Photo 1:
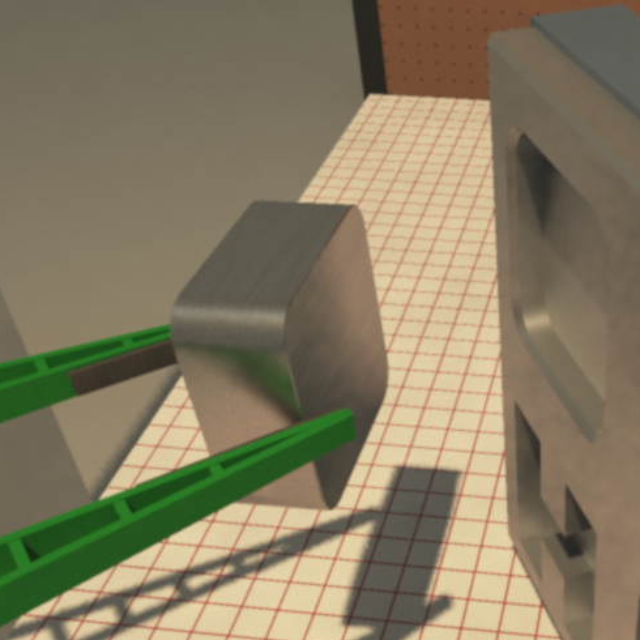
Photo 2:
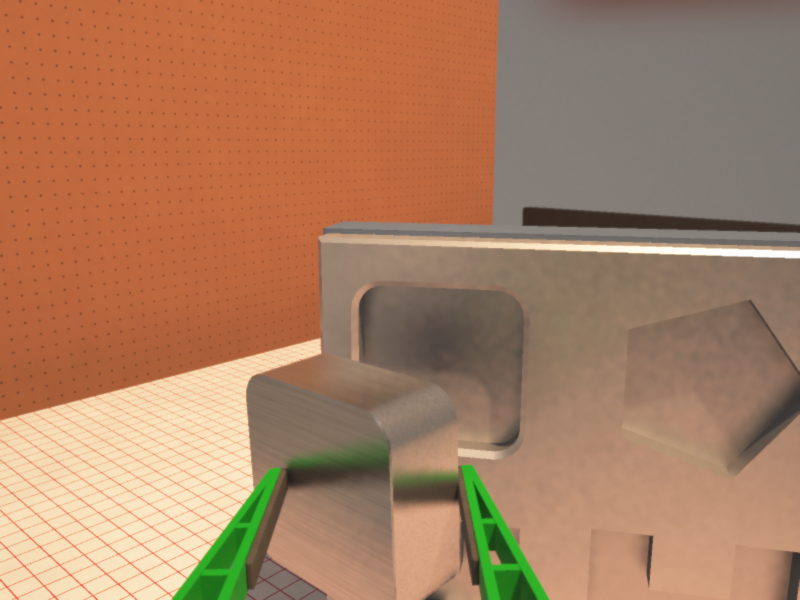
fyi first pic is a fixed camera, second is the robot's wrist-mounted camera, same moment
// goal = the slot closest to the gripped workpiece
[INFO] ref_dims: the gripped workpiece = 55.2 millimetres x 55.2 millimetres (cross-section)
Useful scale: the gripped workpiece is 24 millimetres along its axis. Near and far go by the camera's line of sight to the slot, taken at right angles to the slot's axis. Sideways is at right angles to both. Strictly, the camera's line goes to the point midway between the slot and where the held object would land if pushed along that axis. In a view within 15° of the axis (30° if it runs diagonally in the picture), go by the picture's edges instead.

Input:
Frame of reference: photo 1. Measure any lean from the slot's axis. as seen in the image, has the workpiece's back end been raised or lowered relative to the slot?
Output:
it's been raised.
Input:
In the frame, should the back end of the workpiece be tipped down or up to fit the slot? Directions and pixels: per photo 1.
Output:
down
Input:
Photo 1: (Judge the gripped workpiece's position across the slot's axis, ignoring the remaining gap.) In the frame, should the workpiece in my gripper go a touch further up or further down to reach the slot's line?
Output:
up
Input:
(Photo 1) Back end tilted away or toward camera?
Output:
away
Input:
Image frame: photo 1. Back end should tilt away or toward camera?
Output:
toward
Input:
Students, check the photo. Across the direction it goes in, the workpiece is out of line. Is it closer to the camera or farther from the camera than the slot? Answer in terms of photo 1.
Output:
Farther
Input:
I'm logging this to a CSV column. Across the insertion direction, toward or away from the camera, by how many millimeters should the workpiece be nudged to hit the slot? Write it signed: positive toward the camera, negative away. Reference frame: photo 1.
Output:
11.9
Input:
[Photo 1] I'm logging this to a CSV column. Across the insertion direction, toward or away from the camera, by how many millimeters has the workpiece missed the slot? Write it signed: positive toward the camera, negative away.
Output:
-11.9
